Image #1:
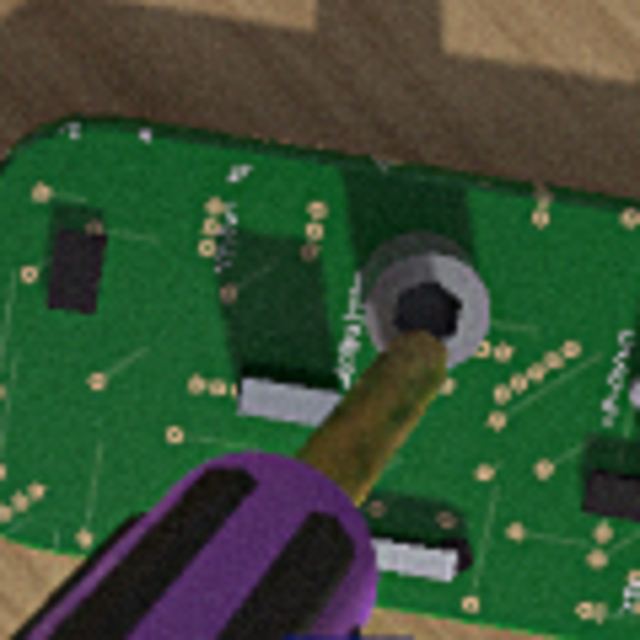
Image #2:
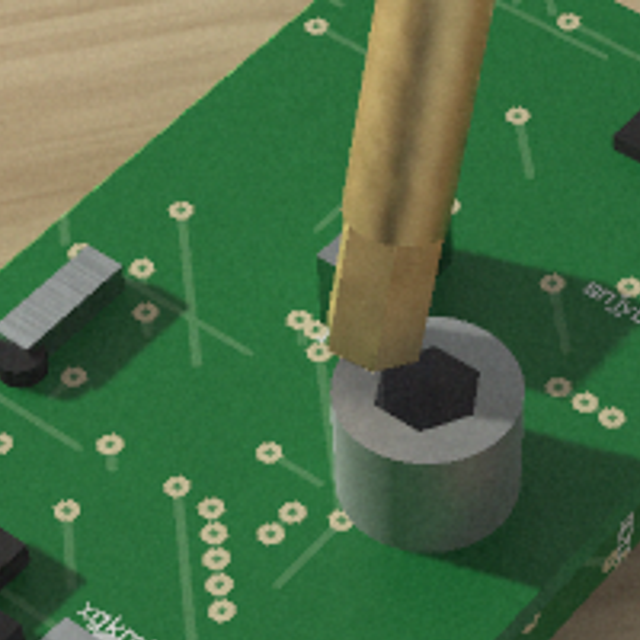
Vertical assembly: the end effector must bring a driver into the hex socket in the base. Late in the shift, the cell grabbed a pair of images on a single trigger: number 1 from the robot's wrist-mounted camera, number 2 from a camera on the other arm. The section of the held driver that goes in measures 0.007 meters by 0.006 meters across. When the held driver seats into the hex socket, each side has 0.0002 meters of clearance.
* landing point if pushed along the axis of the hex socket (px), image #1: [418, 355]
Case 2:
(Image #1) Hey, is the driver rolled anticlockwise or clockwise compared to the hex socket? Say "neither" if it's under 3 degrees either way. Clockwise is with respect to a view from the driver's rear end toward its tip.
anticlockwise
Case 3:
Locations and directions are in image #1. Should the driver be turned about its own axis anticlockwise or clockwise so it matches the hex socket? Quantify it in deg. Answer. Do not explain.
9 degrees clockwise
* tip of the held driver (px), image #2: [371, 345]
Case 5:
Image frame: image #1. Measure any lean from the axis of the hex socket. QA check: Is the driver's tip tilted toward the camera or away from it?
The tip is tilted 8° away from the camera.
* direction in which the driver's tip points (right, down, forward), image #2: [-0.16, 0.71, 0.69]
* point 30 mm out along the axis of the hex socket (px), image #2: [424, 29]
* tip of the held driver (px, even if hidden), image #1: [419, 358]
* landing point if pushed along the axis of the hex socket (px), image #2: [372, 355]
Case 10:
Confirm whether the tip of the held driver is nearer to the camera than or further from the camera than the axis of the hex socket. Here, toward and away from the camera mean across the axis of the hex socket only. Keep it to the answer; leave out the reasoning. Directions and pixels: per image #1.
further
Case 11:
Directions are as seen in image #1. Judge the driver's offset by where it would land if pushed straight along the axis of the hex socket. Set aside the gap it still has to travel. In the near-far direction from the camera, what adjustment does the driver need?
Move it nearer the camera.
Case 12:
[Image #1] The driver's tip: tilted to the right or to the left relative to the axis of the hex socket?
right
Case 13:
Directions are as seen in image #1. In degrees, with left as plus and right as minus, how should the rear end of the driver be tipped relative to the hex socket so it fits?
-14°
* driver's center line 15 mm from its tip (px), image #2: [408, 146]
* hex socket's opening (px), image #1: [427, 313]
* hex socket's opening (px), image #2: [427, 388]
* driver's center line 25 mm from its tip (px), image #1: [369, 424]
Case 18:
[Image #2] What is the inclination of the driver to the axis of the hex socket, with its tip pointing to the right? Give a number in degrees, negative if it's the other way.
-10
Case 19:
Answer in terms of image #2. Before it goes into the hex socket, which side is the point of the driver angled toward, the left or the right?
It's angled toward the left.
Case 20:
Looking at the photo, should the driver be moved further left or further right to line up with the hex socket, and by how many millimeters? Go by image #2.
Further right, 3.6 mm
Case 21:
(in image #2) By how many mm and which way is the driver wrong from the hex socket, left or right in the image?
3.6 mm left
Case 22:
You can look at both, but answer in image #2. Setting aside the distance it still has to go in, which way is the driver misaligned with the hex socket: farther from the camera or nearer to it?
Farther
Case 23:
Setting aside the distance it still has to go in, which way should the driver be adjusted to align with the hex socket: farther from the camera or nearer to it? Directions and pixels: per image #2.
Nearer
